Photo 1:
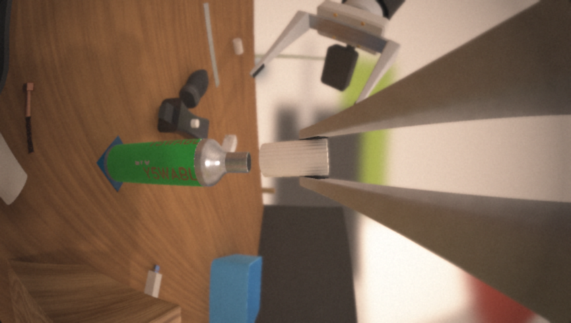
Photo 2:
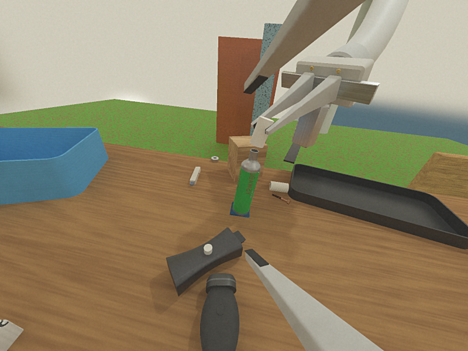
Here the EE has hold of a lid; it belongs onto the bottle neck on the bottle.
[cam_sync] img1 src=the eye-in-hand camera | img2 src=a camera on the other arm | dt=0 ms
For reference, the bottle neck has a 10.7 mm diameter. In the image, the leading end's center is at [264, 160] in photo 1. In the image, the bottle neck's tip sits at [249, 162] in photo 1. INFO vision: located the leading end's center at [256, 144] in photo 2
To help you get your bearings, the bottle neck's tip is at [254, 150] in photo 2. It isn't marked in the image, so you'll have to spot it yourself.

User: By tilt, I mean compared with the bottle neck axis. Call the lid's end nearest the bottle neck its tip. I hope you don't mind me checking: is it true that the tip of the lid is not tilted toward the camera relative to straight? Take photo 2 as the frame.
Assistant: No
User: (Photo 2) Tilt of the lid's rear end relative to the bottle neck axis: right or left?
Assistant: Right
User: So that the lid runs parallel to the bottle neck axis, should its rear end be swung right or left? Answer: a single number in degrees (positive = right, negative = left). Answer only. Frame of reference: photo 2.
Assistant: -8
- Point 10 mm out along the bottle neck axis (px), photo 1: [268, 162]
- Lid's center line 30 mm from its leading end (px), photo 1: [326, 156]
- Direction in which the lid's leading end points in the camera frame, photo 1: [-0.97, 0.05, 0.22]
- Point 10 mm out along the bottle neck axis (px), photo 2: [256, 142]
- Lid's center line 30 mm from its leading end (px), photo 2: [266, 119]
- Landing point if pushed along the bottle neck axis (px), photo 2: [254, 150]
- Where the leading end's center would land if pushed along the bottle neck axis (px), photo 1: [249, 160]
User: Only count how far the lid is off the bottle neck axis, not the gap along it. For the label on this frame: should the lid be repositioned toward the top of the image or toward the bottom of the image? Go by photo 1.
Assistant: Bottom
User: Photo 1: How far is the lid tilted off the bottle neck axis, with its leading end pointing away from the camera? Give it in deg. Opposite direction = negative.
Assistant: +9
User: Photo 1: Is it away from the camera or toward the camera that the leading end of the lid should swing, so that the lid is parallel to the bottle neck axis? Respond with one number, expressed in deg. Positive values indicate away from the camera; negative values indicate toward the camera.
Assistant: -9
